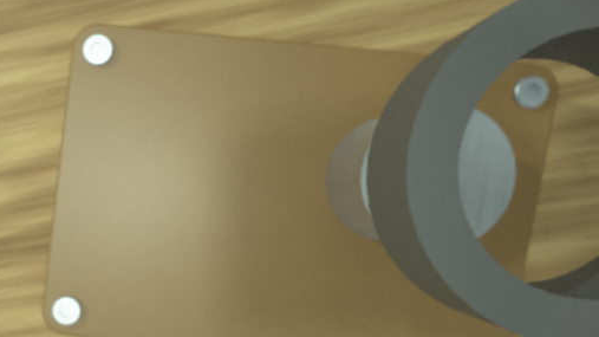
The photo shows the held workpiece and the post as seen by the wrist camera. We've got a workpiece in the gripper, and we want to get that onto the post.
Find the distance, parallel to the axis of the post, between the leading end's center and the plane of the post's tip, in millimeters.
45 mm

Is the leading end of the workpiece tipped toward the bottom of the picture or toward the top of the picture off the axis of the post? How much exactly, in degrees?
down, 1°

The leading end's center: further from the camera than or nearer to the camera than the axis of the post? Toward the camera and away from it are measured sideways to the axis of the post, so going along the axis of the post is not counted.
nearer

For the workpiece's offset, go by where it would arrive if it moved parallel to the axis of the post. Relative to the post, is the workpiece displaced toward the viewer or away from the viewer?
Toward the viewer

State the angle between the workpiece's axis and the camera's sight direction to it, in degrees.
19°

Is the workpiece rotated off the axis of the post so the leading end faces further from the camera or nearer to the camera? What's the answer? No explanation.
further

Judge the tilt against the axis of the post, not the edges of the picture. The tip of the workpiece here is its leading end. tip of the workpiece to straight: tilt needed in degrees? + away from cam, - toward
-2°

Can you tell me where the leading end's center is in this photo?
[524, 172]

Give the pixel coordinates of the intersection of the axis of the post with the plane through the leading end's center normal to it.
[558, 170]

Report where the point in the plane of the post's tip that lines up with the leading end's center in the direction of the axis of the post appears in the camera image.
[413, 178]
